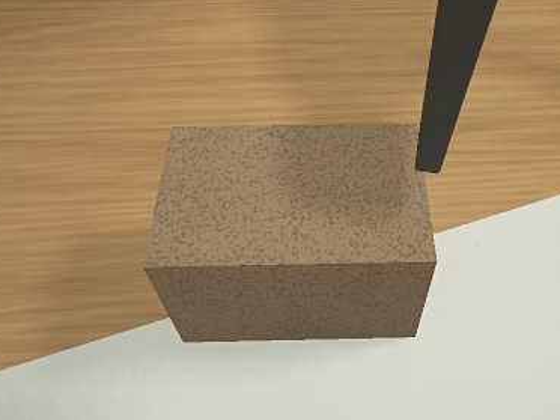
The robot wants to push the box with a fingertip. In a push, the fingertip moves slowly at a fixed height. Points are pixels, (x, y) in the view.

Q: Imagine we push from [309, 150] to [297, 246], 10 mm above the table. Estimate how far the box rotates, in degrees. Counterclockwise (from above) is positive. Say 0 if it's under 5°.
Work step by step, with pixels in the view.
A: In the view, it goes mostly down.
The center of mass is at [297, 235]. Projected to the push's height, it's at [299, 260].
The push's line passes through the center of mass.
Pushing down, through the center of mass, slides it with almost no turn.
Answer: 0
